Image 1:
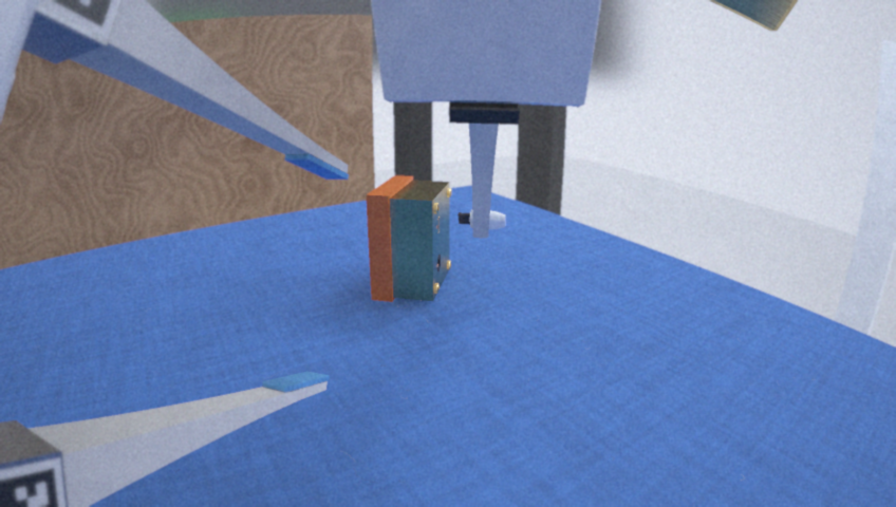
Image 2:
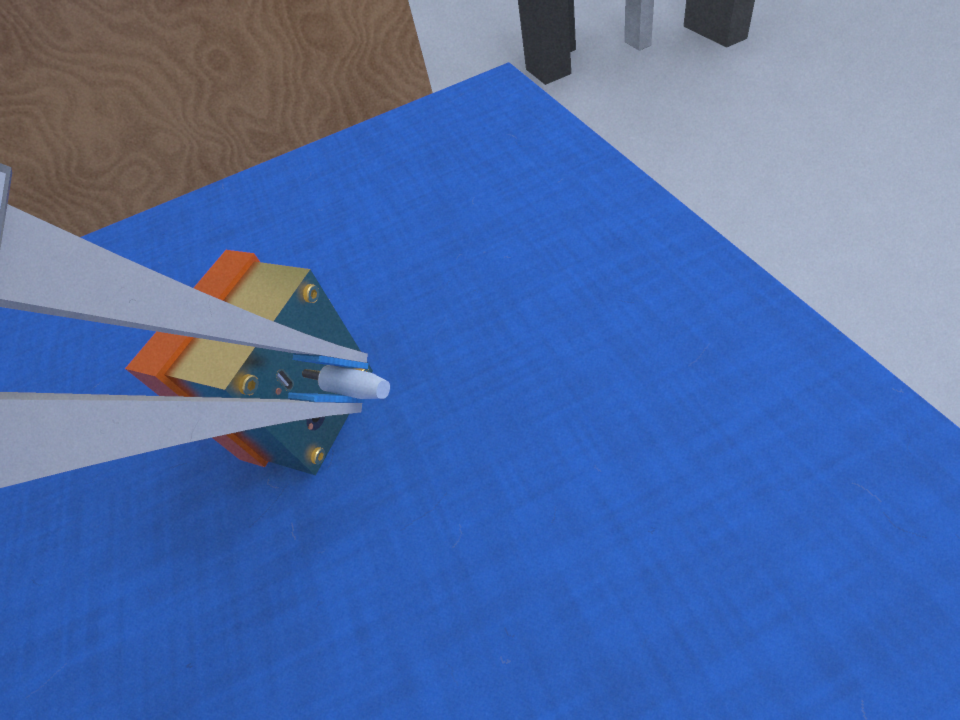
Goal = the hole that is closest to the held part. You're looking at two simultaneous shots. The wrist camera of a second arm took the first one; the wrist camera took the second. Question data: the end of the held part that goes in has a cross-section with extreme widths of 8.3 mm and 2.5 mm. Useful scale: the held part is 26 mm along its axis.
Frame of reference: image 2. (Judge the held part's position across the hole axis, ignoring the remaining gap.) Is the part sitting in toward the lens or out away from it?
in
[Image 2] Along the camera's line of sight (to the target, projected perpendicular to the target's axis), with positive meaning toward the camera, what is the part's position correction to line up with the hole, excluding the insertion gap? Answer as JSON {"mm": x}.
{"mm": -2.6}
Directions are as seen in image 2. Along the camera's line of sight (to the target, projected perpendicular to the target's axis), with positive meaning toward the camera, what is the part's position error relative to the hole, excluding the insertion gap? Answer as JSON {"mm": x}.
{"mm": 2.6}
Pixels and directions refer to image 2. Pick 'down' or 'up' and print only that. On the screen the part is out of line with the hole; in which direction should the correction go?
down
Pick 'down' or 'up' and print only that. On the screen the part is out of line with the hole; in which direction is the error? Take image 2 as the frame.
up
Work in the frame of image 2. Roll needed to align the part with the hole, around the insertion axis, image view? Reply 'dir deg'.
cw 31
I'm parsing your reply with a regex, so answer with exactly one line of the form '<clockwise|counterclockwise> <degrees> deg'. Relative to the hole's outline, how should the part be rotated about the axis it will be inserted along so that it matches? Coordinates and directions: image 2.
clockwise 31 deg
